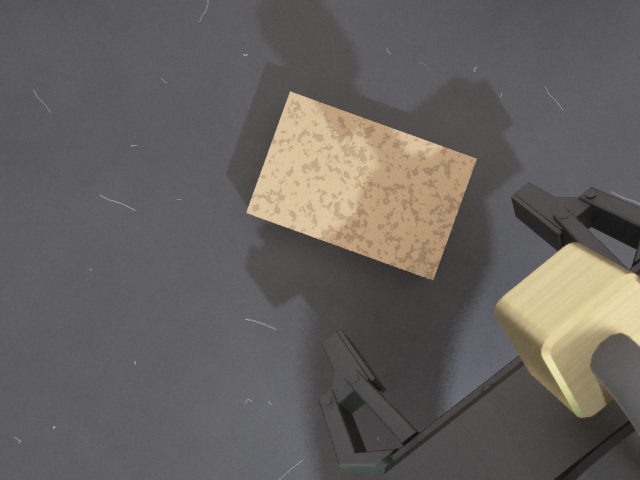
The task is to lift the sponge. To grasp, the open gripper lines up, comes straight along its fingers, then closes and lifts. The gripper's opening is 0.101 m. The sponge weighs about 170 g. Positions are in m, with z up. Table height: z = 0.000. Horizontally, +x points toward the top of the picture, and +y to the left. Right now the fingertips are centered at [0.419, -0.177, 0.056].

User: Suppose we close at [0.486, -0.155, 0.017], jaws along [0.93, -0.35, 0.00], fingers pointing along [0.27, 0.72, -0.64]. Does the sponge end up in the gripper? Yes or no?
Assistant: No
